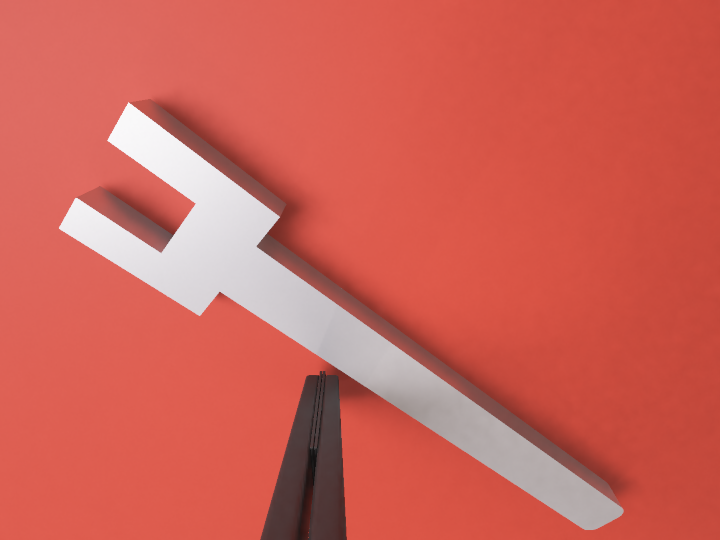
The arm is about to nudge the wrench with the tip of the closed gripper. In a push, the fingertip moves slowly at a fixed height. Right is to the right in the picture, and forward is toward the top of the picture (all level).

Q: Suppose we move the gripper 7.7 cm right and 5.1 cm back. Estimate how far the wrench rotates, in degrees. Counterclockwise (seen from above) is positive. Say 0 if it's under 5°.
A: 0

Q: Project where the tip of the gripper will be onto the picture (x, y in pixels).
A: (565, 508)
